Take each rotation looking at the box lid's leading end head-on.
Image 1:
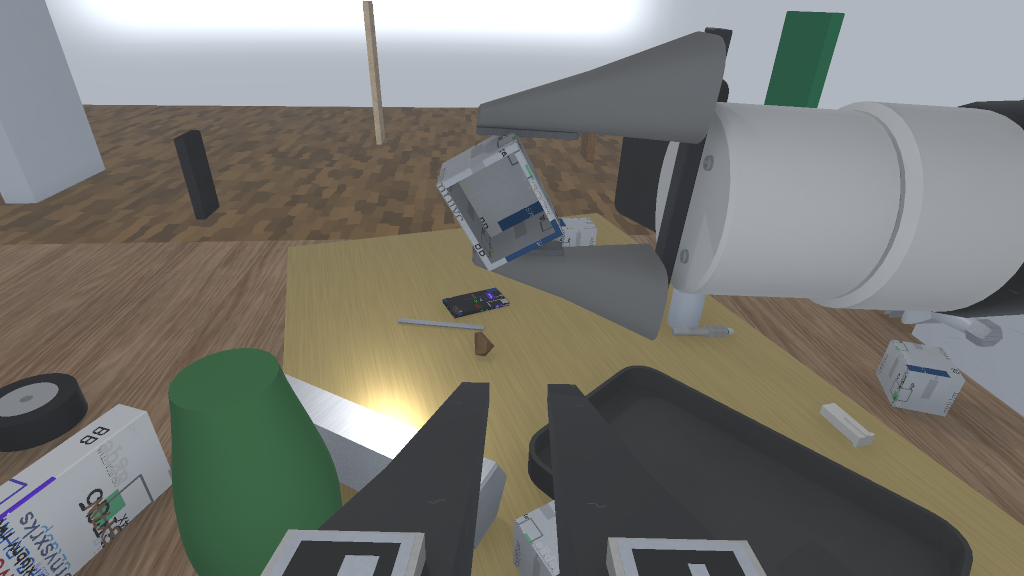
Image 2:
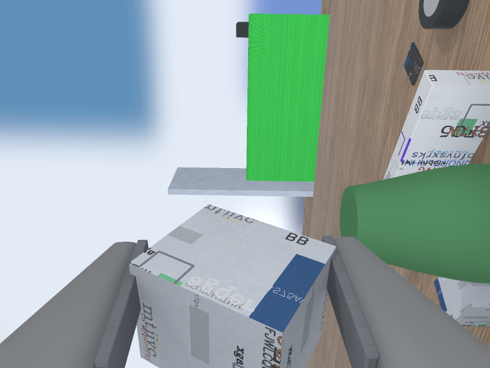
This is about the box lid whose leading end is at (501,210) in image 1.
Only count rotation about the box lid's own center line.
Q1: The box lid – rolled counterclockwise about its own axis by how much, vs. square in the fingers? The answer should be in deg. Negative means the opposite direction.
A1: 31
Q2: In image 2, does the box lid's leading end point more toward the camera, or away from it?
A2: Away
